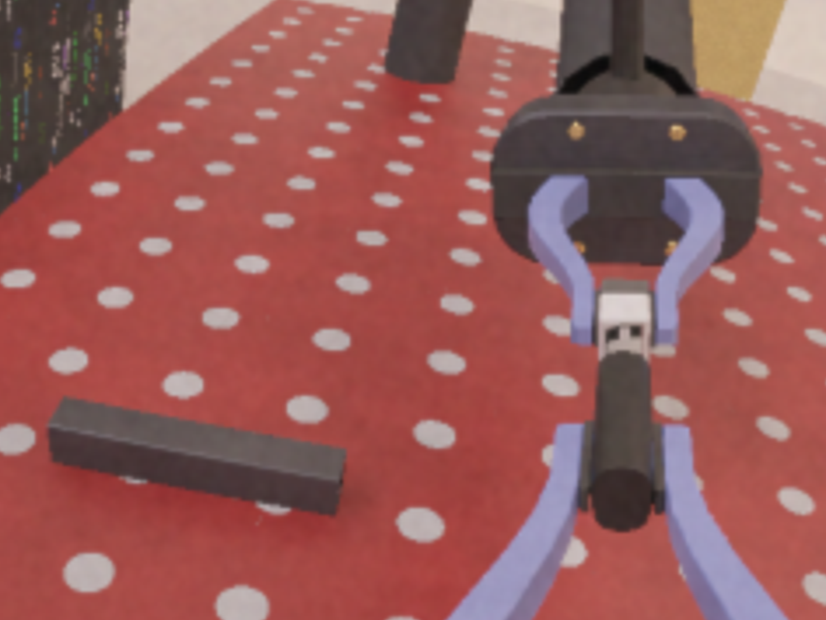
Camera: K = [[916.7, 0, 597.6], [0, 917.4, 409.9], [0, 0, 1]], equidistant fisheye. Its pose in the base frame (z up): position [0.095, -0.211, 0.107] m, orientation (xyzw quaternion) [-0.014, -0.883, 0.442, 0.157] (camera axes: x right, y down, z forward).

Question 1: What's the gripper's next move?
It's lined up and straight, so guide it straight in.
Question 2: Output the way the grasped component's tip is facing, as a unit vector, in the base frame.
[-0.22, -0.97, -0.08]
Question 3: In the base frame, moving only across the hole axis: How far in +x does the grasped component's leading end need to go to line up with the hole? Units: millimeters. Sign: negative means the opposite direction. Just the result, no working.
0.0
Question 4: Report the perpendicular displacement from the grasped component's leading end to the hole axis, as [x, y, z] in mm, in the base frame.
[0.0, 0.0, 0.0]
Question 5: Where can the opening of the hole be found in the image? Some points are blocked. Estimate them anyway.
[624, 343]
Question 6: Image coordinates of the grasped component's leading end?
[624, 354]
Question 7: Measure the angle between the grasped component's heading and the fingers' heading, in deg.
0
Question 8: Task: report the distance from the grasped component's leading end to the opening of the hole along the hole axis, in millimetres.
5.7
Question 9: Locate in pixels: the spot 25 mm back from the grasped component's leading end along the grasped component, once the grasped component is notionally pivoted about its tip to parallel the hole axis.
[623, 414]
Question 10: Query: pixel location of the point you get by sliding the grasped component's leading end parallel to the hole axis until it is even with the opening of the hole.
[624, 343]
